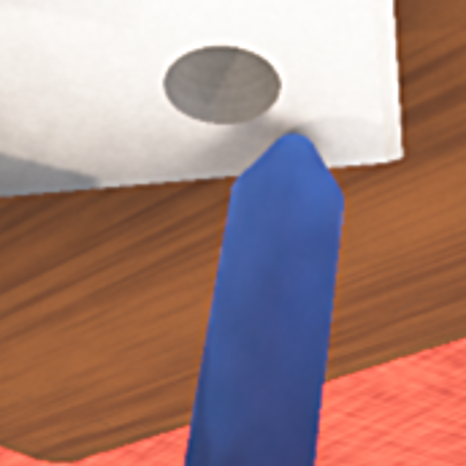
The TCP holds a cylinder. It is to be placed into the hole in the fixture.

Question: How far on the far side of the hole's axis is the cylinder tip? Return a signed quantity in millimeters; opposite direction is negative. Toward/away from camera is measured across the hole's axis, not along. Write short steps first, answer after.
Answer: Tip at (294, 146), hole at (222, 86)
Gap along the axis ≈ 1.3 mm
Pushed straight in, it lands at (294, 136)
Its miss has a component of 49.8 px further from the camera
Scale that way ≈ 6.23 px/mm
Offset = 49.8 / 6.23 = 8.0 mm
=> 8.0

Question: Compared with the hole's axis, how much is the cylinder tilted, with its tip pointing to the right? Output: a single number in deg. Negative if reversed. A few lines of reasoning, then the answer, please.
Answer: Tip at (294, 146)
30 mm back along its center line: (258, 397)
If it were straight, that would be at (295, 404)
The difference has a component of 36.5 px to the left
At about 10.82 px/mm, that's 36.5 / 10.82 = 3.4 mm
Its back end leans asin(3.4 / 30) = 7° that way, so its tip points to the right
=> 7

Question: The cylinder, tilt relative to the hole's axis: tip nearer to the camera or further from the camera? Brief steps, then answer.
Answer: Tip at (294, 146)
30 mm back along its center line: (258, 397)
If it were straight, that would be at (295, 404)
The difference has a component of 4.0 px nearer to the camera
At about 4.41 px/mm, that's 4.0 / 4.41 = 0.9 mm
Its back end leans asin(0.9 / 30) = 2° that way, so its tip points further from the camera
=> Further

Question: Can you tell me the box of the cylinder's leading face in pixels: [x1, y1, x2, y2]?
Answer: [275, 133, 314, 158]

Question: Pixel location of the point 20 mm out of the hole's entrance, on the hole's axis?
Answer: (214, 254)

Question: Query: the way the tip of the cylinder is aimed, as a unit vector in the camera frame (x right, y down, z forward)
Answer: [0.17, -0.85, 0.50]
